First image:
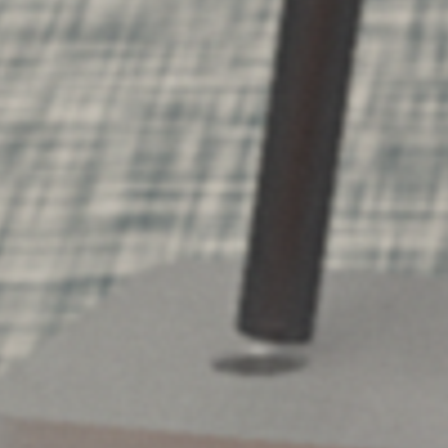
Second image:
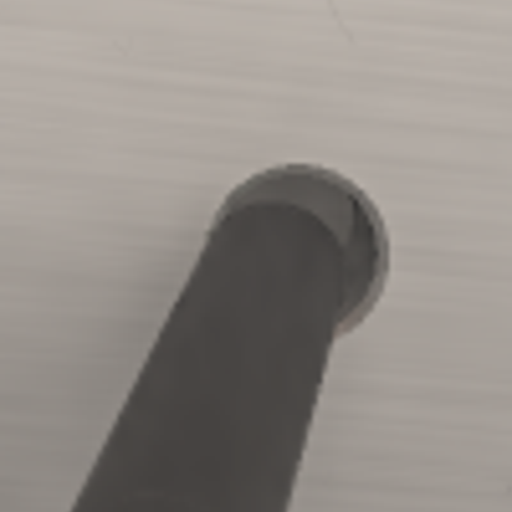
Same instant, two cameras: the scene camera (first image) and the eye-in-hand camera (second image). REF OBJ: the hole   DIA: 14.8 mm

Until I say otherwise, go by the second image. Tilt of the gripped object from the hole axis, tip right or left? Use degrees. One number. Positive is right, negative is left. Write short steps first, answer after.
Tip at [273, 274]
50 mm back along its center line: [224, 404]
If it were straight, that would be at [318, 385]
The difference has a component of 93.8 px left
At about 13.26 px/mm, that's 93.8 / 13.26 = 7.1 mm
Its rear end leans asin(7.1 / 50) = 8° that way, so its tip points right
=> 8
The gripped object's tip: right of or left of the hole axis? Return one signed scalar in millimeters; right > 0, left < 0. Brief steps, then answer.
Tip at [273, 274], hole at [297, 256]
Gap along the axis ≈ 4.9 mm
Pushed straight in, it lands at [269, 265]
Its miss has a component of 28.2 px left
Scale that way ≈ 10.99 px/mm
Offset = 28.2 / 10.99 = 2.6 mm
=> -2.6
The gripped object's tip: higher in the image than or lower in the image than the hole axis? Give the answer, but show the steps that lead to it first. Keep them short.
Tip at [273, 274], hole at [297, 256]
Gap along the axis ≈ 4.9 mm
Pushed straight in, it lands at [269, 265]
Its miss has a component of 8.4 px down in the image
Scale that way ≈ 10.94 px/mm
Offset = 8.4 / 10.94 = 0.8 mm
=> lower
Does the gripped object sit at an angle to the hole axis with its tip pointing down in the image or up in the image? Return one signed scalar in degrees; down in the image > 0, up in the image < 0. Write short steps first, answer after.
Tip at [273, 274]
50 mm back along its center line: [224, 404]
If it were straight, that would be at [318, 385]
The difference has a component of 17.5 px down in the image
At about 13.04 px/mm, that's 17.5 / 13.04 = 1.3 mm
Its rear end leans asin(1.3 / 50) = 1° that way, so its tip points up in the image
=> -1
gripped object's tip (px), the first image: [274, 332]
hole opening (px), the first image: [258, 361]
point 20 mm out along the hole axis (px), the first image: [257, 246]
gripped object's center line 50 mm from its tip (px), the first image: [316, 43]
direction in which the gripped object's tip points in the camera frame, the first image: [-0.19, 0.94, 0.27]
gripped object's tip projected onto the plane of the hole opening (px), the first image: [274, 360]
